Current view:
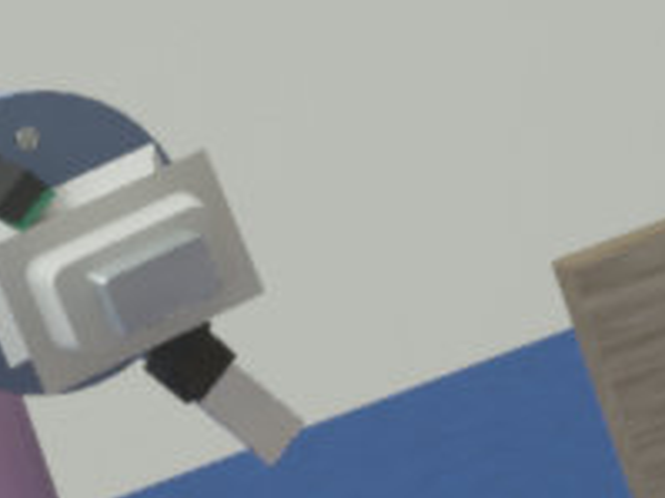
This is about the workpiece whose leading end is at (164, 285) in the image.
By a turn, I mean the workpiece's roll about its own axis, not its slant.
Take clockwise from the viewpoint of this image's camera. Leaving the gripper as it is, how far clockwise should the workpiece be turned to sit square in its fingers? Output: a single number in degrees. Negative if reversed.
-26
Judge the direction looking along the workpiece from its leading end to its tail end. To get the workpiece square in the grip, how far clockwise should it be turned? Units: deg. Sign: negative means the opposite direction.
-26
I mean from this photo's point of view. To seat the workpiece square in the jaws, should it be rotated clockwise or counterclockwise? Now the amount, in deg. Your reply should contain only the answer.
26° counterclockwise
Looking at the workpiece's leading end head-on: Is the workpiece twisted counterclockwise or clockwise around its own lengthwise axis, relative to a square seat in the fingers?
Clockwise
